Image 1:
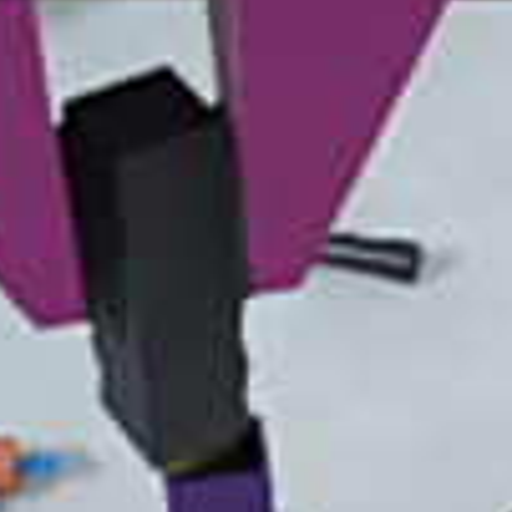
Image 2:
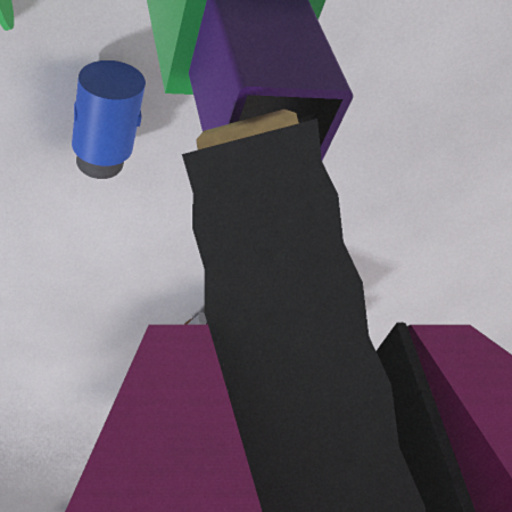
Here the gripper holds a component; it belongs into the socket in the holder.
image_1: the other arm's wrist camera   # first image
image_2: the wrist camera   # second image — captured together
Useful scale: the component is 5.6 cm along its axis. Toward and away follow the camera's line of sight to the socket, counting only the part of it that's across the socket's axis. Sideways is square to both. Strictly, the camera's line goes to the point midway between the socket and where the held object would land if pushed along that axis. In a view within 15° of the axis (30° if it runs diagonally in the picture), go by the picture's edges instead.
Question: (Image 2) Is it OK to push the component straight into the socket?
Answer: No. Tilt the component's back end 3.7° right and 6.9° closer to the camera, pivoting on its tip. Roll it 24.2° clockwise, as seen from its back end. Move the component 0.0041 m right and 0.0024 m farther from the camera. Then push it straight in.
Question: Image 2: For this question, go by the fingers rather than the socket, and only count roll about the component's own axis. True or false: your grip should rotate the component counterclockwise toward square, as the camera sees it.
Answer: False
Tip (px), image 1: [179, 443]
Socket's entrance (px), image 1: [214, 450]
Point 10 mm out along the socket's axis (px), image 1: [208, 392]
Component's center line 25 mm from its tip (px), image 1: [164, 307]
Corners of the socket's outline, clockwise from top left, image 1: [167, 429], [254, 419], [263, 472], [172, 483]
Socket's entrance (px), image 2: [279, 137]
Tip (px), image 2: [247, 146]
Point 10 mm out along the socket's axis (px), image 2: [296, 187]
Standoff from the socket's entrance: 0.0020 m
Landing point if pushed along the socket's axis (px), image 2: [244, 136]
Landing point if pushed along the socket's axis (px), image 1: [180, 454]
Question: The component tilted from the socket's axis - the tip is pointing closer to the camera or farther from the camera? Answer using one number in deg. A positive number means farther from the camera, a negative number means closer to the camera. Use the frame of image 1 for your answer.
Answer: 7.8
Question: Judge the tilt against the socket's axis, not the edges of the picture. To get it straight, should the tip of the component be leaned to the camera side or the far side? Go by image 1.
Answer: Lean it 7.8° to the camera side.
